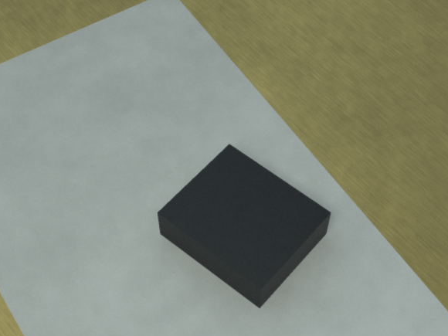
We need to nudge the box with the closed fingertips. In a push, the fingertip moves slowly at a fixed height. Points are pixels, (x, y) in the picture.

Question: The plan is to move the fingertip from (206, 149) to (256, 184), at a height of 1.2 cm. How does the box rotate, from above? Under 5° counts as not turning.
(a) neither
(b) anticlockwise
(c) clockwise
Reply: c
